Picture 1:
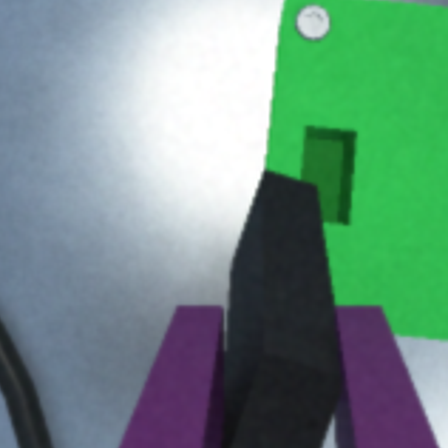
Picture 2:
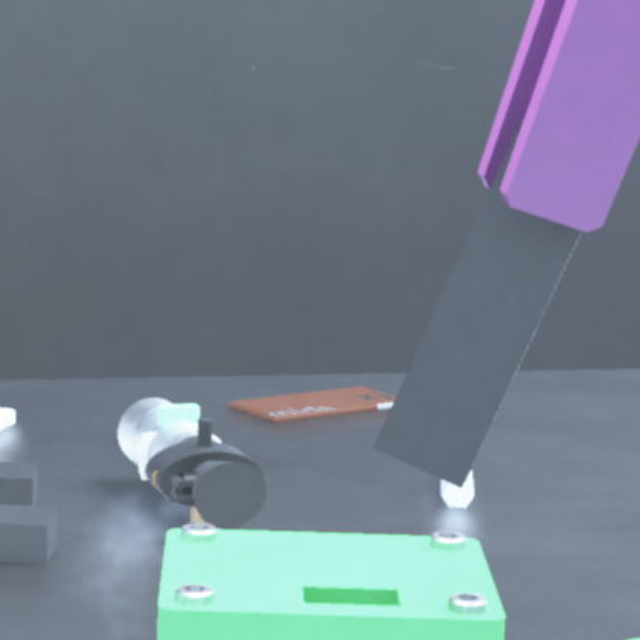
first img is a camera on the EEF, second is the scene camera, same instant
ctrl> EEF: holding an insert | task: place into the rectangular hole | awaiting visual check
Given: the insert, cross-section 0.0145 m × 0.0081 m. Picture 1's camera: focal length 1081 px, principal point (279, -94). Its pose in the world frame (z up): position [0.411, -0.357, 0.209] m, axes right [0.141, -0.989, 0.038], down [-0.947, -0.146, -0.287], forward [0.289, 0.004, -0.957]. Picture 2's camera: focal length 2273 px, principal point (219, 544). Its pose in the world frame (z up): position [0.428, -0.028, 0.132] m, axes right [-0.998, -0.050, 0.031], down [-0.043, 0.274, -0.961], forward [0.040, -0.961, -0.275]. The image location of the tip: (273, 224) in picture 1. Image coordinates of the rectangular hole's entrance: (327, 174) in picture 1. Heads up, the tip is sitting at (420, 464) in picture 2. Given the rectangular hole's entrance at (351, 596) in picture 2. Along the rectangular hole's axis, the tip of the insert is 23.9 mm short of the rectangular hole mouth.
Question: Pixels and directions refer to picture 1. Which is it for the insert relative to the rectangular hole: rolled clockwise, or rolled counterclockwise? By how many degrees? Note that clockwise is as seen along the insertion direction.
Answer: clockwise, 12 deg
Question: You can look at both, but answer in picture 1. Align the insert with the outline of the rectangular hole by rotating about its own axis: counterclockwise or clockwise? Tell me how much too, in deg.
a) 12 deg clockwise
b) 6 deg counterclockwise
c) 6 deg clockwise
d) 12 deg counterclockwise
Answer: d
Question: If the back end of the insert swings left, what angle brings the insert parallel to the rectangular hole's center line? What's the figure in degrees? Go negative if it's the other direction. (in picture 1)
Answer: -1
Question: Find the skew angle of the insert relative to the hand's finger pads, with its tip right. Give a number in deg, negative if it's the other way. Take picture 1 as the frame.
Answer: -1
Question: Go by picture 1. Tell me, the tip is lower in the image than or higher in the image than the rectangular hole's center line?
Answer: lower
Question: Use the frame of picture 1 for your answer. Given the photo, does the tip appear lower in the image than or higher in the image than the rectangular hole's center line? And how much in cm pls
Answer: lower, 0.80 cm
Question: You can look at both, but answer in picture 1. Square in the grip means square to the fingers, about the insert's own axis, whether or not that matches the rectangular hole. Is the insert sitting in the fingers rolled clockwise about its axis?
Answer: yes
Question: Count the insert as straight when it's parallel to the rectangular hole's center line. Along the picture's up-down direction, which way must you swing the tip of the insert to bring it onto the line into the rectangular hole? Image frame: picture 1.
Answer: Downward
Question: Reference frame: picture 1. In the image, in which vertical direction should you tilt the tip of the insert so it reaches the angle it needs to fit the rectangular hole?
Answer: Down
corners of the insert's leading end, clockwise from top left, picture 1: (262, 167), (317, 185), (285, 280), (230, 263)
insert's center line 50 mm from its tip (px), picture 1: (279, 421)
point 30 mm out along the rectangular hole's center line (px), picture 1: (344, 163)
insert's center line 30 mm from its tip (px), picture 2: (503, 281)
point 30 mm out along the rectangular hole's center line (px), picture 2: (360, 409)
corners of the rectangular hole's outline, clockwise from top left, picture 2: (302, 586), (397, 589), (400, 606), (303, 602)
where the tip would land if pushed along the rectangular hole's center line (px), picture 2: (411, 614)
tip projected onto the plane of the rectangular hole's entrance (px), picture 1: (268, 225)
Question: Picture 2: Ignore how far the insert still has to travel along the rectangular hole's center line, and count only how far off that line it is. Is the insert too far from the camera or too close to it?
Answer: Too close to the camera, by 8.0 mm.
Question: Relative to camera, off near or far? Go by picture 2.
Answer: Near
